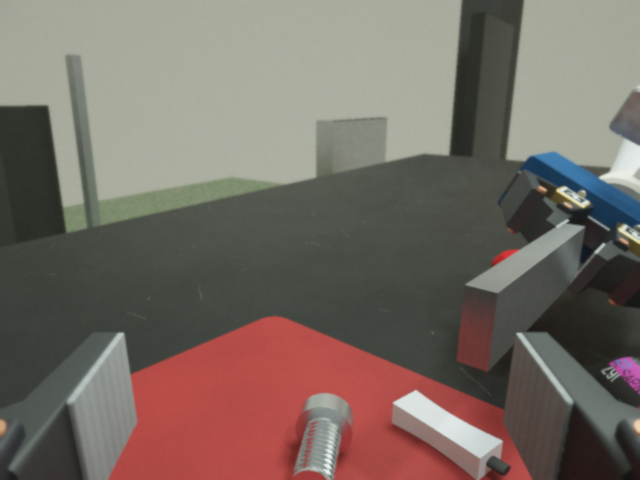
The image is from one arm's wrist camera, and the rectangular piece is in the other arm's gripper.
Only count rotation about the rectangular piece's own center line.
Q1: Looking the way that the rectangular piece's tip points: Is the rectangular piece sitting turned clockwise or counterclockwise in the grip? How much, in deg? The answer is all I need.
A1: clockwise, 27 deg
